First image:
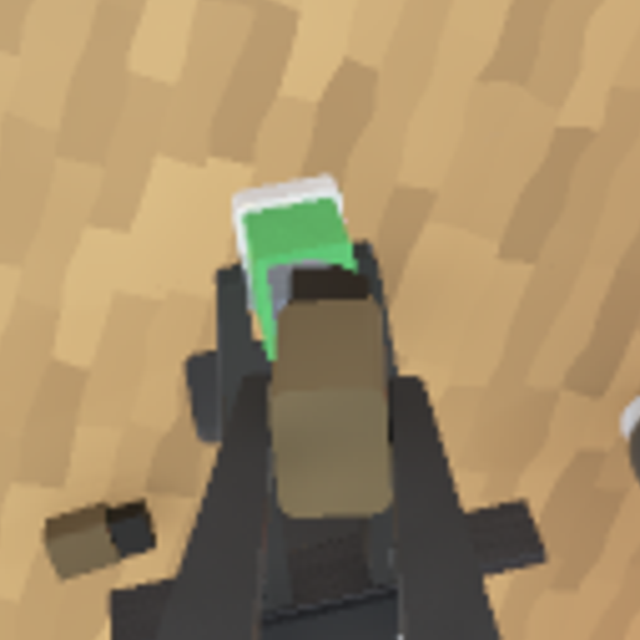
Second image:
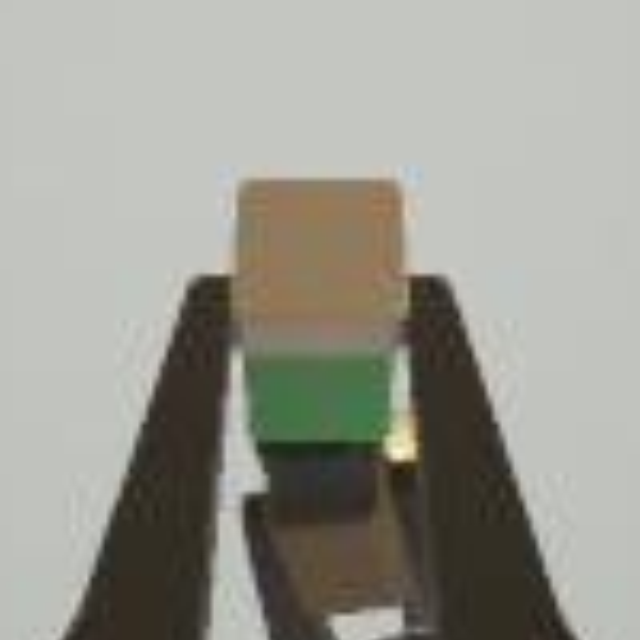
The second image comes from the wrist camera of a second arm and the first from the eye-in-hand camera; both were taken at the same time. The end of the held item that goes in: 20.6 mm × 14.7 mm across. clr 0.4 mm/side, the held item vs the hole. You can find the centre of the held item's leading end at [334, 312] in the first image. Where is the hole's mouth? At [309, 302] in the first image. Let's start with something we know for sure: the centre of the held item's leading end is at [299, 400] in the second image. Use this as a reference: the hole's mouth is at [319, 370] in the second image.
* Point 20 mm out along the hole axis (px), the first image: [328, 365]
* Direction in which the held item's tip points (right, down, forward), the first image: [0.00, -0.41, 0.91]
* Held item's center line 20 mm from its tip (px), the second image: [325, 471]
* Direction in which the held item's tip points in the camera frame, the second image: [-0.19, -0.71, -0.67]
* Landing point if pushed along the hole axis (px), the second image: [299, 334]
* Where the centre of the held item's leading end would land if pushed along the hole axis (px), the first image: [320, 271]
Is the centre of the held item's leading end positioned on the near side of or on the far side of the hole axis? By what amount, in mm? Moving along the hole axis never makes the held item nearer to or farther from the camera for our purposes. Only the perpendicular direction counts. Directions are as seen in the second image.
7.3 mm to the far side
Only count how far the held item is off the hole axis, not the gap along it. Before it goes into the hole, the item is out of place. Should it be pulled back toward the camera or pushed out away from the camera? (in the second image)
Pulled back
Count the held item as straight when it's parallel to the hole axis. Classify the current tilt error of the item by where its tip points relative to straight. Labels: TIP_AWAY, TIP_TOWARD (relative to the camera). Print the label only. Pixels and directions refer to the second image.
TIP_TOWARD
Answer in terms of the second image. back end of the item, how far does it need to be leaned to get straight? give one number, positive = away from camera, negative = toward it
-9°
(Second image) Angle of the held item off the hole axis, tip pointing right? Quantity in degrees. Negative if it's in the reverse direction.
-11
